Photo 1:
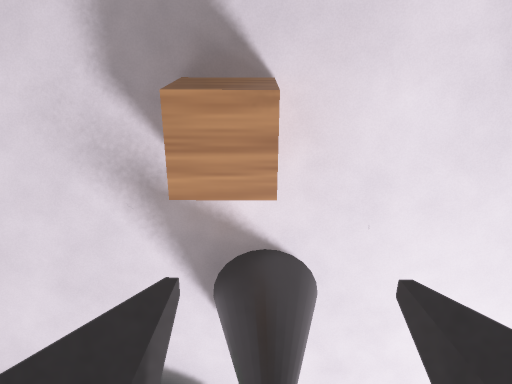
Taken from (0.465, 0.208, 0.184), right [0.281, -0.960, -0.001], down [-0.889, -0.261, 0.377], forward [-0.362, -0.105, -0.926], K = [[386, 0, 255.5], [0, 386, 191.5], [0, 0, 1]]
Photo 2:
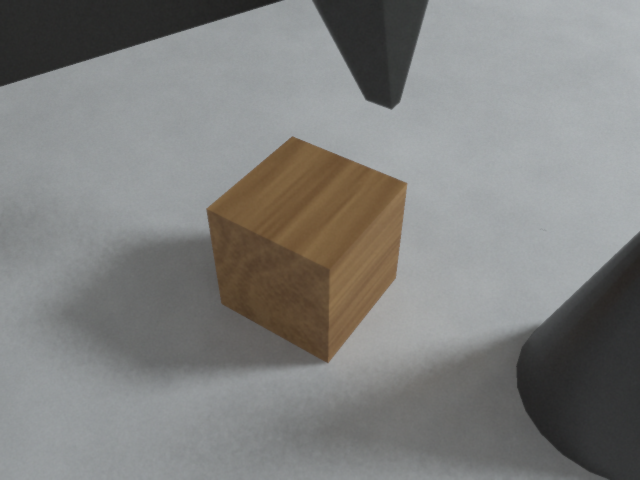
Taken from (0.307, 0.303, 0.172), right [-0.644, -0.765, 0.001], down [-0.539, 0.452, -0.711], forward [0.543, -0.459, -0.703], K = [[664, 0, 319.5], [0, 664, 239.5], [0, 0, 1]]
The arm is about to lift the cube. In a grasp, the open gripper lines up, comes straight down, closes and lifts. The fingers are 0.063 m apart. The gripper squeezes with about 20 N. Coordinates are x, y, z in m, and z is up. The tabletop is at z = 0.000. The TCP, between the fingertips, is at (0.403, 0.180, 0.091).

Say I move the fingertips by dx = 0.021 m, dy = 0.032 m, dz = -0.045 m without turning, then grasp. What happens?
The fingers miss it, and close on air.

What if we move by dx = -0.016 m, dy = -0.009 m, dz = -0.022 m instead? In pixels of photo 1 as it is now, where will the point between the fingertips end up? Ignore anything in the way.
(292, 290)

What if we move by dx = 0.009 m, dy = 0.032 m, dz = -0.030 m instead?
(201, 192)

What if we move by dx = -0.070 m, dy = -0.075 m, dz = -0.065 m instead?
(371, 350)

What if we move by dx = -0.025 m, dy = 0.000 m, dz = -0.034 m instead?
(262, 284)
